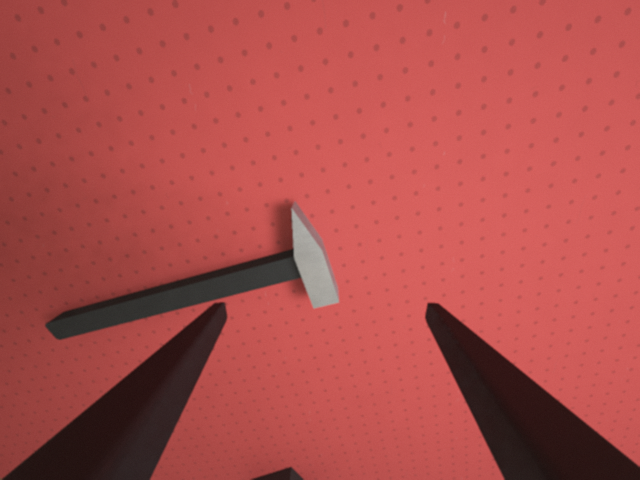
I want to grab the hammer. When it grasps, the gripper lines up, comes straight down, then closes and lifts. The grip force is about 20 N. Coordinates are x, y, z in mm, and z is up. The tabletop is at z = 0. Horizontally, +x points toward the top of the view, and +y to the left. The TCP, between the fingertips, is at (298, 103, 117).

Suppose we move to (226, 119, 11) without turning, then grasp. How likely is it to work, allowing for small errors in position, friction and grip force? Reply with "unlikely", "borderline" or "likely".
borderline
